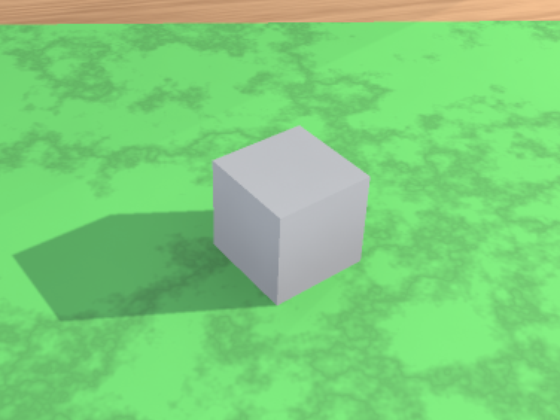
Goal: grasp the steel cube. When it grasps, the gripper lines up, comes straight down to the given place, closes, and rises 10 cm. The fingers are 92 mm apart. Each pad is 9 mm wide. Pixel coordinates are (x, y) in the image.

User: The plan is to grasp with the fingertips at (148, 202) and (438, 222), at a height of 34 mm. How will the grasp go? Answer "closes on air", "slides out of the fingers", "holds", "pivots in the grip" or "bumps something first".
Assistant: slides out of the fingers
